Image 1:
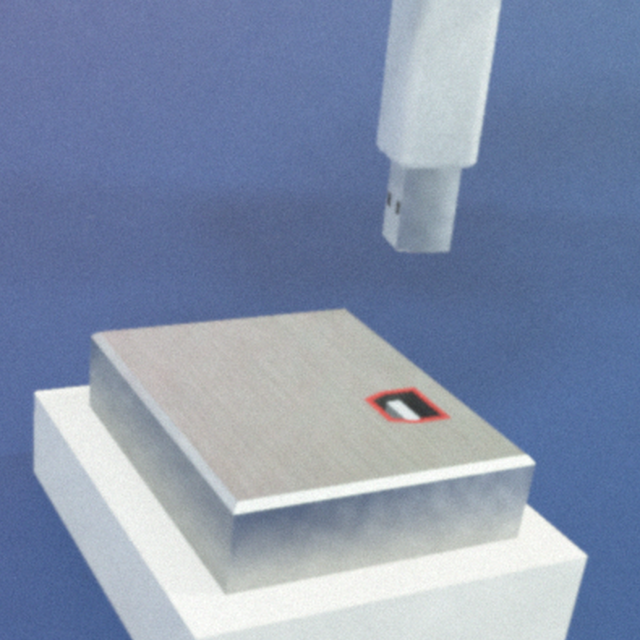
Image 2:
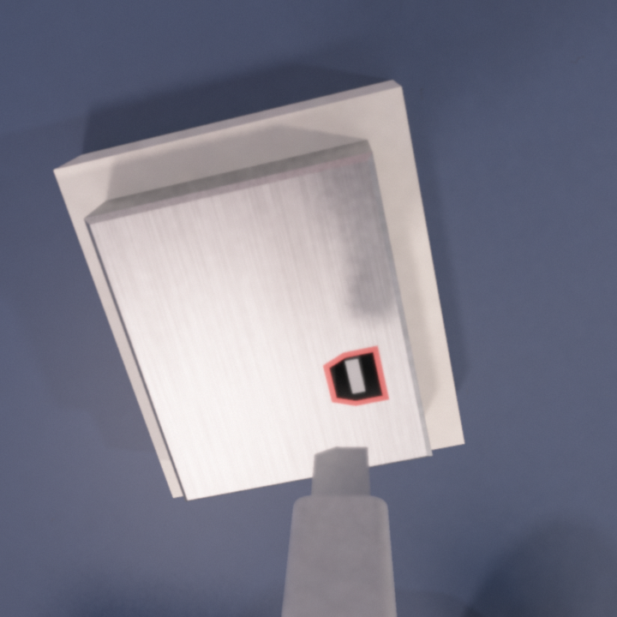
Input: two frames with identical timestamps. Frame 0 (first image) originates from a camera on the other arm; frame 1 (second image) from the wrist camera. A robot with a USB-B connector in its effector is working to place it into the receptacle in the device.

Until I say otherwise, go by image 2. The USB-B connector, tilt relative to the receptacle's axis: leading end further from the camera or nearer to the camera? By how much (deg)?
nearer, 1 degree
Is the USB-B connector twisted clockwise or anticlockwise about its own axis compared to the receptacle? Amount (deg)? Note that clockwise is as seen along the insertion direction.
clockwise, 11 degrees
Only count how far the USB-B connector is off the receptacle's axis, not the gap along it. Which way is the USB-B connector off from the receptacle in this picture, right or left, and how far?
Left, 3.2 mm
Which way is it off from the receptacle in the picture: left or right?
Left
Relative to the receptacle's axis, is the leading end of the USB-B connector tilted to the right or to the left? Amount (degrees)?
right, 2 degrees
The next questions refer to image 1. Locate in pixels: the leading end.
[413, 242]
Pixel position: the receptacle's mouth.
[404, 406]
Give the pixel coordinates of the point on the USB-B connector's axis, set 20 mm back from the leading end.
[433, 96]
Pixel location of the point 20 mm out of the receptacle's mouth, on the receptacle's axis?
[426, 280]
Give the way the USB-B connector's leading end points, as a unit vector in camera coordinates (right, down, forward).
[-0.07, 0.86, 0.51]
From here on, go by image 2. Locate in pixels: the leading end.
[341, 470]
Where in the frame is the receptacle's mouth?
[355, 378]
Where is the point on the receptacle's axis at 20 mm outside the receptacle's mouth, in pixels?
[361, 442]
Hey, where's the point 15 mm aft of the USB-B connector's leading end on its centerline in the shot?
[340, 545]
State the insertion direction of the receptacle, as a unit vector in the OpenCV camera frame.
[0.02, -0.37, 0.93]
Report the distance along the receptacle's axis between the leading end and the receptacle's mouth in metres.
0.0258 m
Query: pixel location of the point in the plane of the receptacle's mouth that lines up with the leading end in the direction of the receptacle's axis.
[337, 382]
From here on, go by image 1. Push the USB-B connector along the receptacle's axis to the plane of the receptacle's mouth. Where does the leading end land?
[386, 409]
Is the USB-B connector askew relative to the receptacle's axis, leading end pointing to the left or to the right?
right
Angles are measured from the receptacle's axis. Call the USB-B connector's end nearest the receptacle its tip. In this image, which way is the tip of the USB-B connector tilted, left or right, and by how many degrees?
Right, 2 degrees
